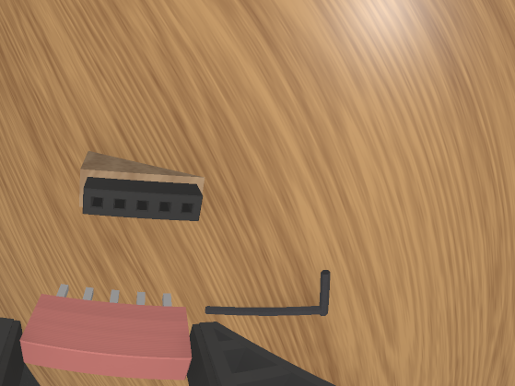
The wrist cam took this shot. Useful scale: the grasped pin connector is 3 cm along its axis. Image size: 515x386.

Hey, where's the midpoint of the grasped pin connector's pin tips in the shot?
[115, 292]
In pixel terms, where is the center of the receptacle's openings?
[142, 206]
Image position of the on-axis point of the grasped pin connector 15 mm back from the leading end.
[110, 325]
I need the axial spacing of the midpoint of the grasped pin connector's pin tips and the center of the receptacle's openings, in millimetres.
24.1
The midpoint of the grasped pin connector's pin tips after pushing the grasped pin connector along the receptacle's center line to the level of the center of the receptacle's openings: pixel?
[117, 252]
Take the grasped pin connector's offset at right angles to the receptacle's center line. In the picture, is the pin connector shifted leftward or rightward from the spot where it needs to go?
It's shifted leftward.
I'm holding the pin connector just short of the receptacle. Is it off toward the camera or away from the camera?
It's off away from the camera.
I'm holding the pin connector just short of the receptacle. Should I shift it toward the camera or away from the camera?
I should shift it toward the camera.
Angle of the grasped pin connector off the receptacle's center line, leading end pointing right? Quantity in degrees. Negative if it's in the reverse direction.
2.9
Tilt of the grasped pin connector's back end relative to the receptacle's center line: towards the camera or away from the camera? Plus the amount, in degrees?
1.0° towards
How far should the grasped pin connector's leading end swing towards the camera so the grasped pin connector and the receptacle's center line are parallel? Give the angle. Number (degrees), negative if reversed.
1.0
